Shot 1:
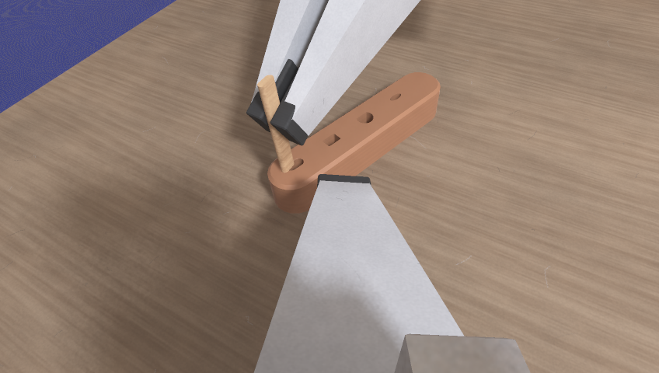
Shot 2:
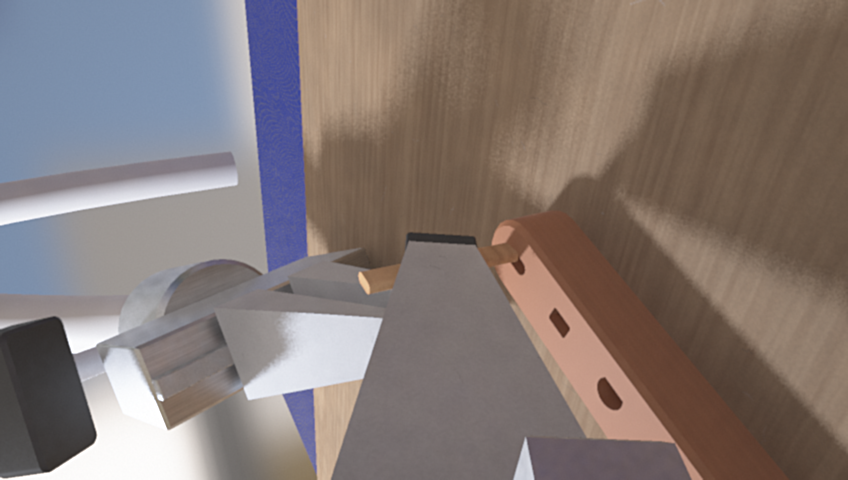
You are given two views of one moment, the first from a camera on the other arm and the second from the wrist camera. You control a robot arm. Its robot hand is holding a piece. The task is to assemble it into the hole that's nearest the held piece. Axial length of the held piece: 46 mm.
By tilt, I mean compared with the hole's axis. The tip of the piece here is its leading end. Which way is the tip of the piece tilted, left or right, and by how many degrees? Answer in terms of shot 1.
Right, 2 degrees
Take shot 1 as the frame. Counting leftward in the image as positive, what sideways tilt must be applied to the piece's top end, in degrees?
-2°
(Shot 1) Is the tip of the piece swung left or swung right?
It's swung right.
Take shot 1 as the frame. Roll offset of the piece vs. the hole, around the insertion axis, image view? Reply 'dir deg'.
ccw 16
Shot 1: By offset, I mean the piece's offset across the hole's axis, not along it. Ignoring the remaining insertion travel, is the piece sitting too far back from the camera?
No.
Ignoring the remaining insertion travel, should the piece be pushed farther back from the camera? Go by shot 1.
Yes.
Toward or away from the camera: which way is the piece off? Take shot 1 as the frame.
Toward the camera
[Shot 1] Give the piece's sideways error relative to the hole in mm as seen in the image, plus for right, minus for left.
-3 mm
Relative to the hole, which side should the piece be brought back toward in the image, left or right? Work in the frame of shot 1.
Right
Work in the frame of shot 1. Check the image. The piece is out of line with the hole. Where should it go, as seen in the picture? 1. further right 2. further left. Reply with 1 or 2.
1
